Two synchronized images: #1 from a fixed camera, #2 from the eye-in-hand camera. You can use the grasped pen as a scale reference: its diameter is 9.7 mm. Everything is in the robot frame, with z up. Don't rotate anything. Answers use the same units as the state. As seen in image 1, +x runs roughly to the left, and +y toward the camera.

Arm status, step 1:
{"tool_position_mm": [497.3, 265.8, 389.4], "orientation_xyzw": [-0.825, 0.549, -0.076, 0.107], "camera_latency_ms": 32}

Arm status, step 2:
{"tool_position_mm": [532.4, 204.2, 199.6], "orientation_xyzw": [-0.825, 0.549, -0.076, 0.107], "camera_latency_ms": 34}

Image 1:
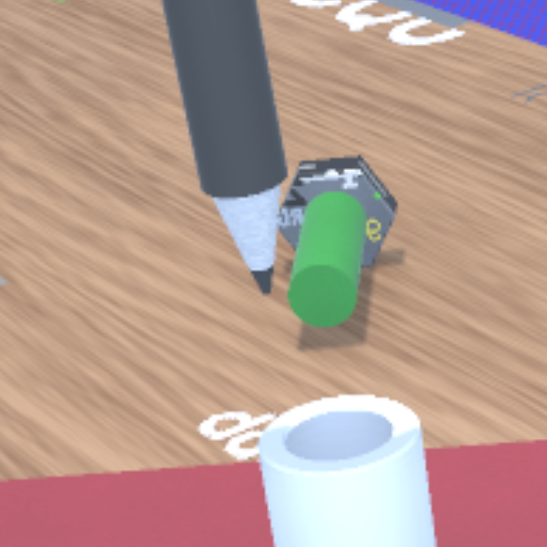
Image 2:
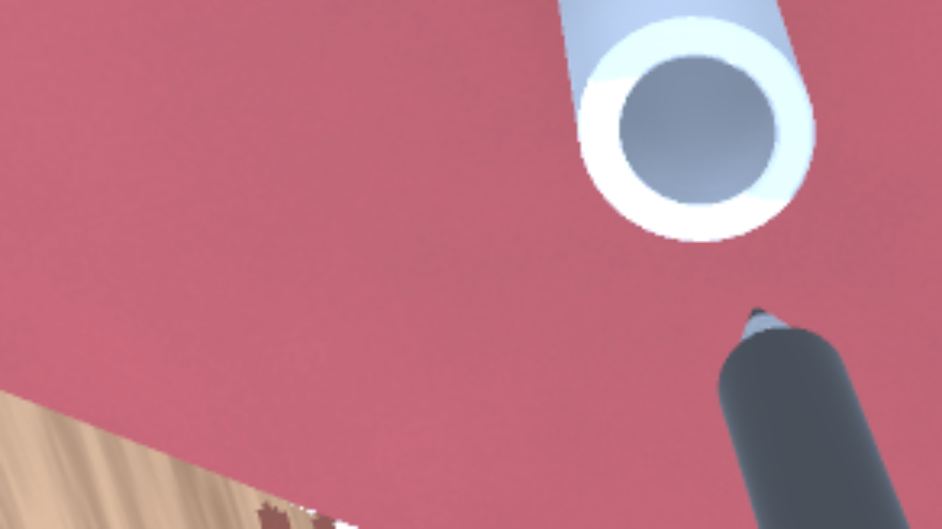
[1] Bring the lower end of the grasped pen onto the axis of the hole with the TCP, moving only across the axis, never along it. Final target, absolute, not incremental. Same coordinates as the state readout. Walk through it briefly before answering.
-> Now at [532.4, 204.2, 199.6]
Move by [-5.4, 7.6, 0.0]
x: 532.4 - 5.4 = 527.0
y: 204.2 + 7.6 = 211.8
z: 199.6 + 0.0 = 199.6
=> [527.0, 211.8, 199.6]
